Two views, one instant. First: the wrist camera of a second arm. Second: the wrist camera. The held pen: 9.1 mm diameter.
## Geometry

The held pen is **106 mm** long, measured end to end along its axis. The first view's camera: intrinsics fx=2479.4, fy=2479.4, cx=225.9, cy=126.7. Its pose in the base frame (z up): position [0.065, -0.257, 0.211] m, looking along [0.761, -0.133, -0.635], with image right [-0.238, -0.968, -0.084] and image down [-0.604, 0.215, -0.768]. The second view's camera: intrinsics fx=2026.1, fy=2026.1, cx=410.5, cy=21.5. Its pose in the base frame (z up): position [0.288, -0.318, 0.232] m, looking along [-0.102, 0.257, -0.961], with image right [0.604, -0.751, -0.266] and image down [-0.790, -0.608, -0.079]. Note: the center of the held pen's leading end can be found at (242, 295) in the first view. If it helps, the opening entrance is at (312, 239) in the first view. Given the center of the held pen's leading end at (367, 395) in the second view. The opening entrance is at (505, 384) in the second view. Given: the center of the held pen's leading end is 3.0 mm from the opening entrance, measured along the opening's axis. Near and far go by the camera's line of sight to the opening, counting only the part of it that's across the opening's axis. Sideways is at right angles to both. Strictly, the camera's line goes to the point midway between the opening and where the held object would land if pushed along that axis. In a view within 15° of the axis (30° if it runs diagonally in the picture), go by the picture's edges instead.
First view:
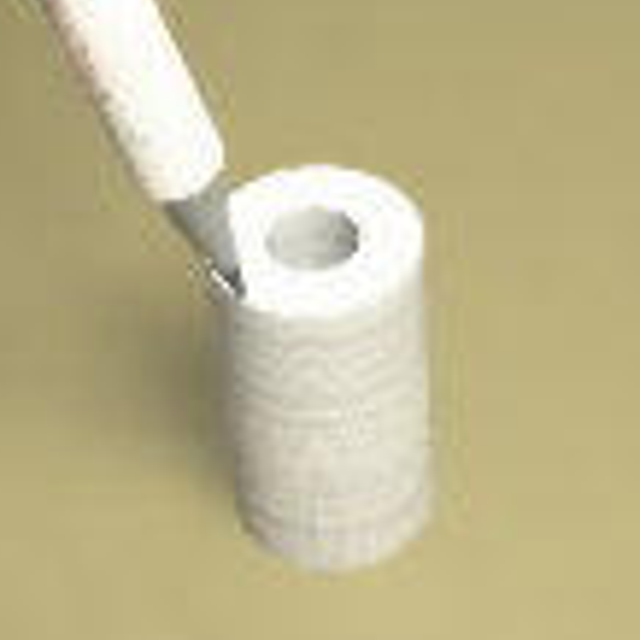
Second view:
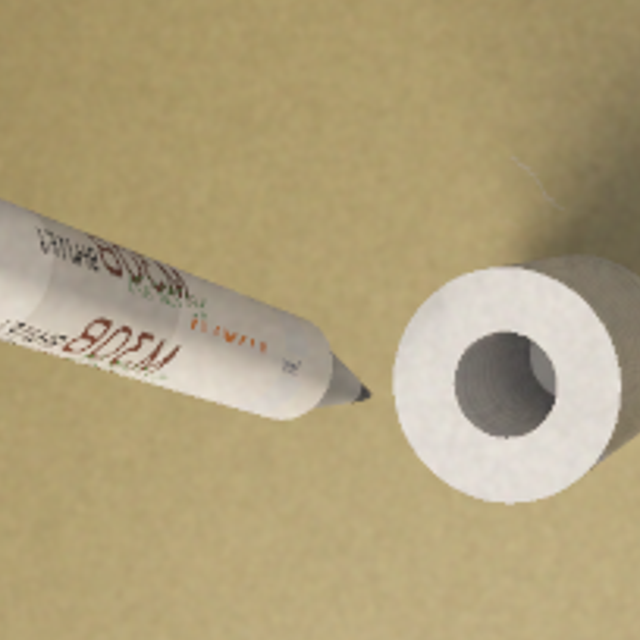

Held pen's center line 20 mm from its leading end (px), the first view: (167, 144)
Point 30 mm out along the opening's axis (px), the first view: (292, 1)
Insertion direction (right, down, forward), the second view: [0.27, 0.08, 0.96]
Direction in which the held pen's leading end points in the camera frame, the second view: [0.40, 0.30, 0.87]
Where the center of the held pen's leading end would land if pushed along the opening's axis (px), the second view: (375, 392)
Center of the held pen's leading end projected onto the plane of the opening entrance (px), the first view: (244, 317)

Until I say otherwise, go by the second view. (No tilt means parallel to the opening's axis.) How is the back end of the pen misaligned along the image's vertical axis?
Tilted up

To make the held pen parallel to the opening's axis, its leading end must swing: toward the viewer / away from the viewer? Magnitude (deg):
3° away

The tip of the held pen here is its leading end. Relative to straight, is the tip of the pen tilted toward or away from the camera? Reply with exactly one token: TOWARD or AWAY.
TOWARD

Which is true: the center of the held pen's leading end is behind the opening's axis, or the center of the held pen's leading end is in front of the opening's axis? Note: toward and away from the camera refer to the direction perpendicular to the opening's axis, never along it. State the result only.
Behind
